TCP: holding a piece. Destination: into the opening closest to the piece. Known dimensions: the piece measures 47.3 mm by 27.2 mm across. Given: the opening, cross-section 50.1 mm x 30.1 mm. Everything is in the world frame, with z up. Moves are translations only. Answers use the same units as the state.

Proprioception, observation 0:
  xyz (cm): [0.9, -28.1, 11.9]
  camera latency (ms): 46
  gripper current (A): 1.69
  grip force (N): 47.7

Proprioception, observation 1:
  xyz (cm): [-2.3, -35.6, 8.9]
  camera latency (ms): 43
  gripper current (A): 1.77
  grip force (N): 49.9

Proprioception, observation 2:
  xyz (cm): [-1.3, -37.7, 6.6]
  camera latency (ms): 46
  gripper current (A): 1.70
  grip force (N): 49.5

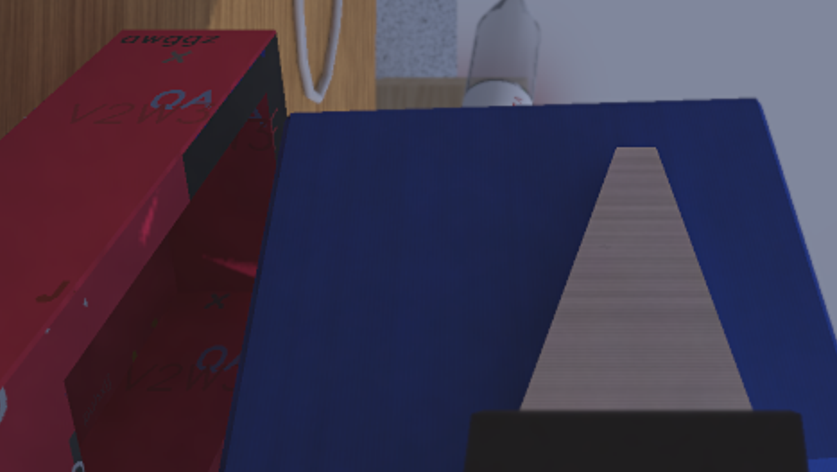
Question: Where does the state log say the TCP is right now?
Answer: [-1.3, -37.7, 6.6]
